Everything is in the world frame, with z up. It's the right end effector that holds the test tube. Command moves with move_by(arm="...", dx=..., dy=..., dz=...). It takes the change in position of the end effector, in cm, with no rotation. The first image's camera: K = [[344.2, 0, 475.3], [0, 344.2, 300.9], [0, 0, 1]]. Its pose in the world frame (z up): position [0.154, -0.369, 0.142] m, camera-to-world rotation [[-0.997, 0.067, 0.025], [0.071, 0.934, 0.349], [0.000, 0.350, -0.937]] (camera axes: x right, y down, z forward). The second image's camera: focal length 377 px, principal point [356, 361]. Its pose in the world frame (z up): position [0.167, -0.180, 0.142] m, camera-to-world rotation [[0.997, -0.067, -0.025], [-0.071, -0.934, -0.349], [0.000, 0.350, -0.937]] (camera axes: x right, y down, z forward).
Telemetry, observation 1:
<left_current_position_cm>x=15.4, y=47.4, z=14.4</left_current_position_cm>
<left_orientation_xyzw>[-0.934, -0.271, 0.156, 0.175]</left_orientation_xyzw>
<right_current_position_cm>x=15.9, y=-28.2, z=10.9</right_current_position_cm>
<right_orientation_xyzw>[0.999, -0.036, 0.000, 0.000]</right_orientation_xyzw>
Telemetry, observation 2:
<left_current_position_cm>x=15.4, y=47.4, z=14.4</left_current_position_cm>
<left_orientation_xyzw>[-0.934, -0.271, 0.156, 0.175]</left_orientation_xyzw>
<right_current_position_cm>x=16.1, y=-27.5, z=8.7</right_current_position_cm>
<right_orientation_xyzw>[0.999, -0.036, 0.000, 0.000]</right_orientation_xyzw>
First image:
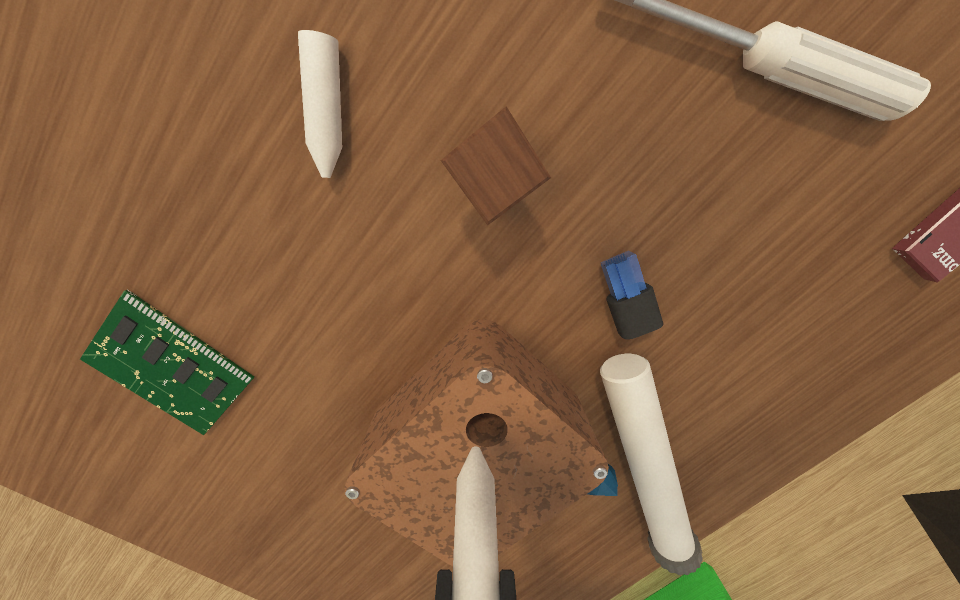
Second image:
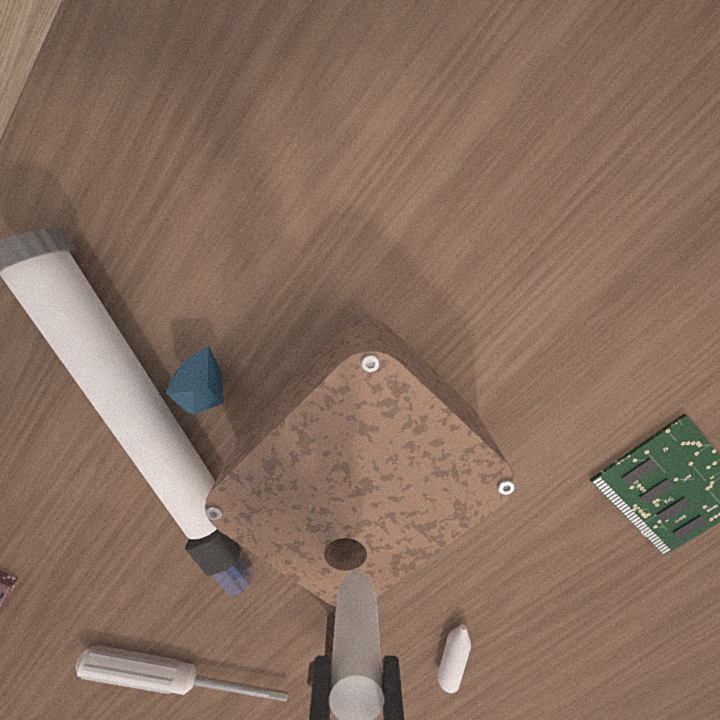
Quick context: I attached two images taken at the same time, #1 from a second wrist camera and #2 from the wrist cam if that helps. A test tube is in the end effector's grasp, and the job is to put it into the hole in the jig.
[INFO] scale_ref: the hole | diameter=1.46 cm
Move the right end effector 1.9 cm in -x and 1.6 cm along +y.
move_by(arm="right", dx=-1.9, dy=1.6, dz=0.0)
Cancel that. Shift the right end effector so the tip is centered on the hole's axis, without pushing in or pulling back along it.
move_by(arm="right", dx=-0.4, dy=-0.1, dz=0.0)
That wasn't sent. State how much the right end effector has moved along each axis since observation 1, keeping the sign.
x=0.2, y=0.7, z=-2.2
